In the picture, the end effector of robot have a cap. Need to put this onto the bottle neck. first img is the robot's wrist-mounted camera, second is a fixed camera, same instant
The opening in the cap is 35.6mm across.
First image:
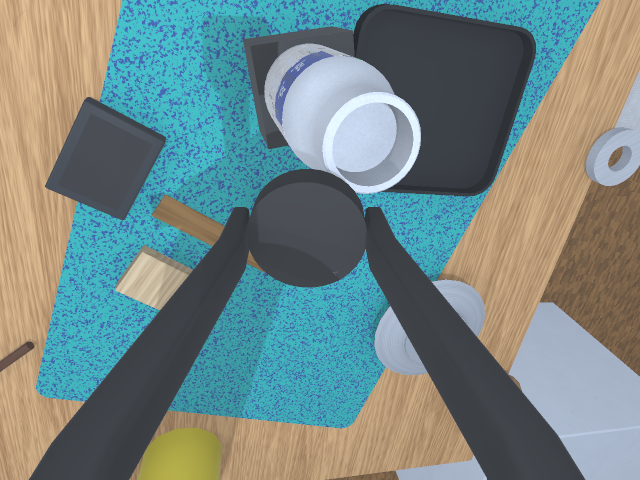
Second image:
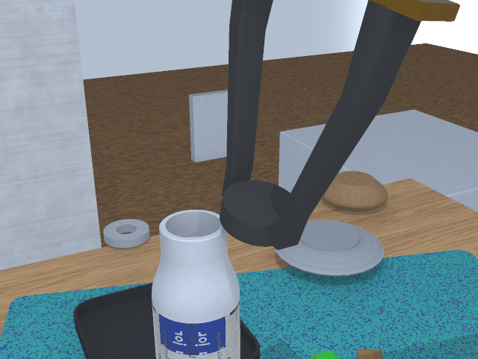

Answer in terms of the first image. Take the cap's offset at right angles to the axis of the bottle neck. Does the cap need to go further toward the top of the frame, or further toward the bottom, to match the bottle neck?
Further toward the top

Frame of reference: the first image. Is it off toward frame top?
No

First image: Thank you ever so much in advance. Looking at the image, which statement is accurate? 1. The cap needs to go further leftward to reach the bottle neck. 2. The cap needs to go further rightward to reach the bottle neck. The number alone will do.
2

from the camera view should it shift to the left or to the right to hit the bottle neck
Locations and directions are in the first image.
to the right

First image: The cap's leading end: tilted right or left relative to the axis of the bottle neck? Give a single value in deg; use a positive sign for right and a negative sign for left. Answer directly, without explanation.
14
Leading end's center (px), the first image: [308, 221]
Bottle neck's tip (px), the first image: [373, 146]
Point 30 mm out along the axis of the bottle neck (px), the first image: [409, 176]
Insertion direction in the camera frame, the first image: [-0.23, -0.46, 0.86]
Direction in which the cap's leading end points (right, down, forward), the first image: [0.01, -0.49, 0.87]
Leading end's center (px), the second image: [257, 221]
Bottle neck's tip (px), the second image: [193, 224]
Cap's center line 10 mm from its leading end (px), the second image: [260, 205]
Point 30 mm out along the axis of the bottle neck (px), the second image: [191, 170]
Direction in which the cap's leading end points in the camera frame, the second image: [-0.15, 0.82, 0.56]
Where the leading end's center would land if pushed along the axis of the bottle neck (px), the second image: [257, 229]
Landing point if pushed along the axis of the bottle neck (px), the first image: [305, 215]
